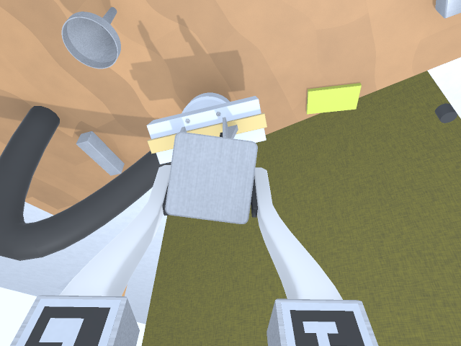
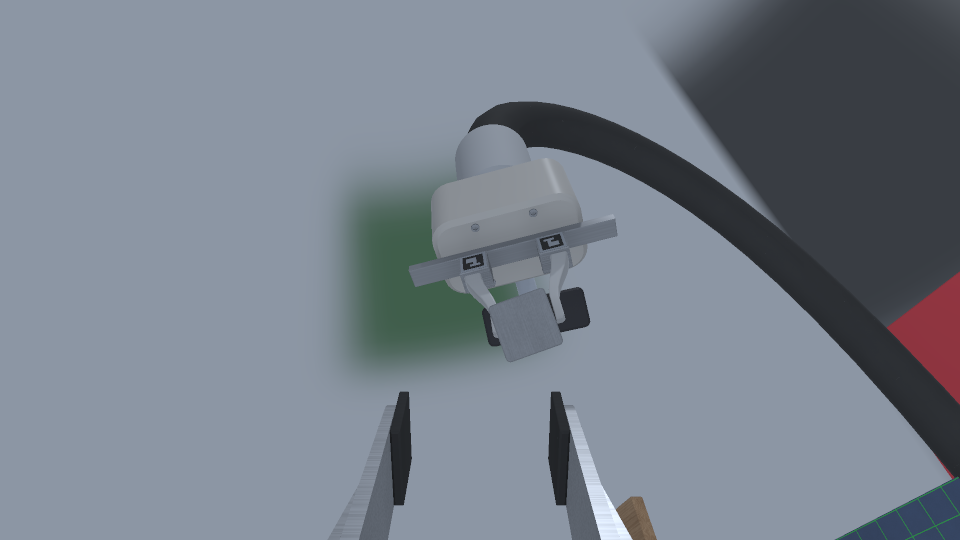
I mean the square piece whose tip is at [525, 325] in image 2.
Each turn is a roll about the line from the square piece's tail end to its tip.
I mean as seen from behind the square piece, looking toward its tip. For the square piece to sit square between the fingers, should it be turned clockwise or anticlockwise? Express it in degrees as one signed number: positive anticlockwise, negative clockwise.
6
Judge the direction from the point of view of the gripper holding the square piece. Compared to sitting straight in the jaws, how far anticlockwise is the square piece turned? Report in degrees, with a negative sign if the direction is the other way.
-6
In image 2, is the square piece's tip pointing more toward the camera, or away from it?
toward
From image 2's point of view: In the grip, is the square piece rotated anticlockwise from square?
yes
